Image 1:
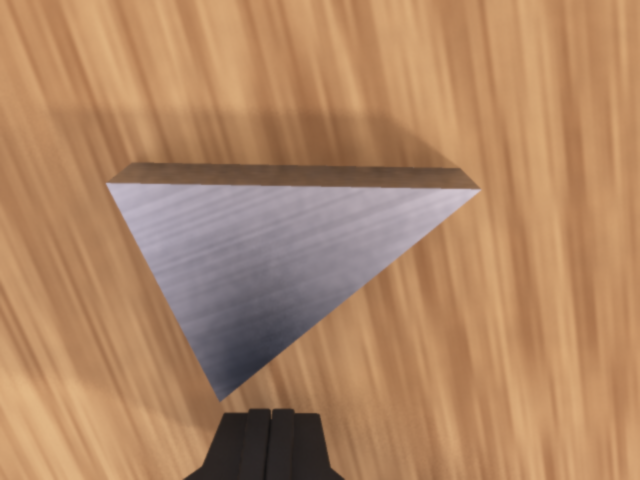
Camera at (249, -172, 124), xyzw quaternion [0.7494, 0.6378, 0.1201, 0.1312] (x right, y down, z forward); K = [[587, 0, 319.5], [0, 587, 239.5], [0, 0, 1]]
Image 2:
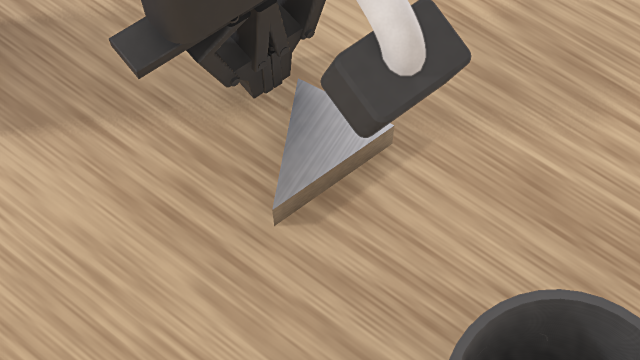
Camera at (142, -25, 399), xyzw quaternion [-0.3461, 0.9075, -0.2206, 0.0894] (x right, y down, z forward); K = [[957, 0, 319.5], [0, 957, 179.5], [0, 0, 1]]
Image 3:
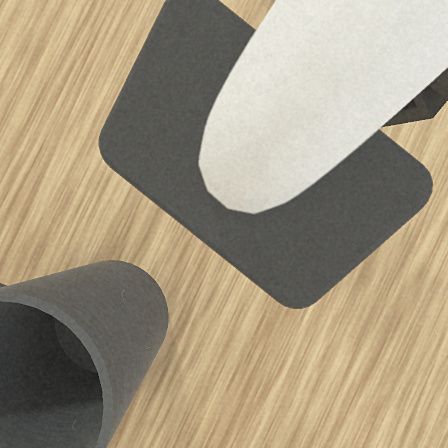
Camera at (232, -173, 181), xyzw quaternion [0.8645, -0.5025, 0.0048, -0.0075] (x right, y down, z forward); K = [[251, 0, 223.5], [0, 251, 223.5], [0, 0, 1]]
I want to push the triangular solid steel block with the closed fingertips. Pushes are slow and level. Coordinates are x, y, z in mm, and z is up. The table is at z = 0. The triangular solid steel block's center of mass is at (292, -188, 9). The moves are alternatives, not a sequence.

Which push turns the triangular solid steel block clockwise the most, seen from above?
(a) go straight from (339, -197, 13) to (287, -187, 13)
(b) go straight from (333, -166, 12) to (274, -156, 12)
(a)

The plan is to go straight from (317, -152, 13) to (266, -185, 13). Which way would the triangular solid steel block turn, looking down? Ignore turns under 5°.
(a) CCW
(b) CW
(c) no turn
a

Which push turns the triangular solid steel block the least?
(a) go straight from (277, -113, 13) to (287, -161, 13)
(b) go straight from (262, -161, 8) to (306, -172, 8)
(a)

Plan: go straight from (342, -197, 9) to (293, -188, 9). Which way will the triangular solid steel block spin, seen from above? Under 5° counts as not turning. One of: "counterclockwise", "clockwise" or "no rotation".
clockwise

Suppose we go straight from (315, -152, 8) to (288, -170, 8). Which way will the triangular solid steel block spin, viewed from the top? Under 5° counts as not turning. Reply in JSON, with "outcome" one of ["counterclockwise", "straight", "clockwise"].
{"outcome": "counterclockwise"}
